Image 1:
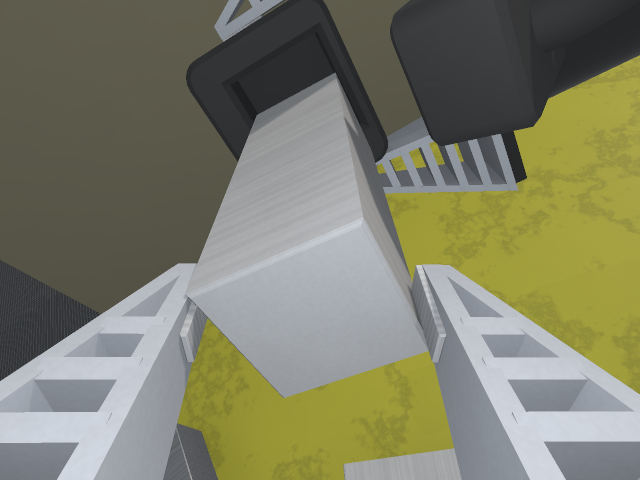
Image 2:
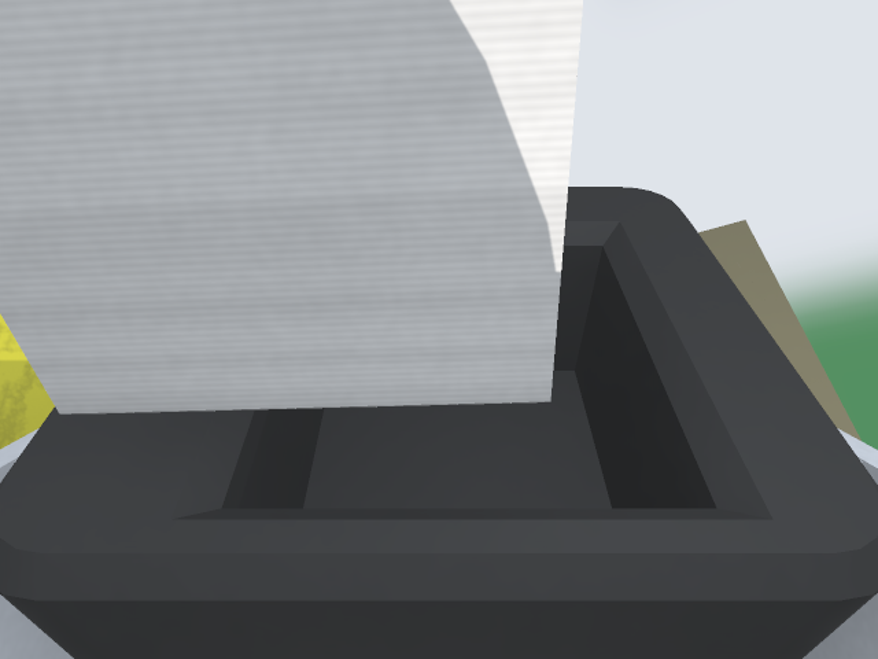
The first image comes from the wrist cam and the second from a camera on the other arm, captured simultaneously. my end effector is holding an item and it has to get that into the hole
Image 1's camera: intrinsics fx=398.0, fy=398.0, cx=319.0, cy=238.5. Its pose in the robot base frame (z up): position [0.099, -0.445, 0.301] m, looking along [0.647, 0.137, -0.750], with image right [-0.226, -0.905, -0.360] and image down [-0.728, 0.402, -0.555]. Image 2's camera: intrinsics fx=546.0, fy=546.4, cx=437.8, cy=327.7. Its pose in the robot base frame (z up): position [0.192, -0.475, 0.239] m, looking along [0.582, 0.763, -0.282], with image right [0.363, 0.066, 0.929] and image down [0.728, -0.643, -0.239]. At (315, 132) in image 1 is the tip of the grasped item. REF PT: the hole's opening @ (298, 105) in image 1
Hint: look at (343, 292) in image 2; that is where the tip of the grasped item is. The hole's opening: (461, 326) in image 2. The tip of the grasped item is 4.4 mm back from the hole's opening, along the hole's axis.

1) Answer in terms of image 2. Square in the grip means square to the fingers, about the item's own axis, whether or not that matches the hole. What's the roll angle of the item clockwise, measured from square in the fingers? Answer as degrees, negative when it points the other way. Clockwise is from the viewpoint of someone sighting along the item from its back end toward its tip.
-27.9
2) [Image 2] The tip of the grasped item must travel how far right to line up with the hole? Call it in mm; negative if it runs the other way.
9.7
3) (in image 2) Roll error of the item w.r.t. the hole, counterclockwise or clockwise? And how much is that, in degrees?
1.1° clockwise
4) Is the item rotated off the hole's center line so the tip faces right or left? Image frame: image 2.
right
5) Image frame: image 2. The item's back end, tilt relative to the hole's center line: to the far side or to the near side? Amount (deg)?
6.5° to the far side
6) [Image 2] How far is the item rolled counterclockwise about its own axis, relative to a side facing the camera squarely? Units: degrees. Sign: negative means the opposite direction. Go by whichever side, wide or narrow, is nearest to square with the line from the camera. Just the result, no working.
-14.3
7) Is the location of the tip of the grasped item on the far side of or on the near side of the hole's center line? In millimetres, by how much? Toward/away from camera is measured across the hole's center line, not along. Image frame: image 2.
0.4 mm to the near side
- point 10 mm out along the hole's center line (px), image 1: (299, 111)
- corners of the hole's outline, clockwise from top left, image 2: (307, 230), (606, 230), (727, 491), (213, 491)
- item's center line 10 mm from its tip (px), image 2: (321, 168)
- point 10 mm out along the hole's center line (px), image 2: (465, 223)
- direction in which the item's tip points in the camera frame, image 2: [0.05, 0.83, 0.56]
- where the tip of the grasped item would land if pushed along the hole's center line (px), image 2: (348, 334)
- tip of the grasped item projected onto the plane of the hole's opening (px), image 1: (314, 129)
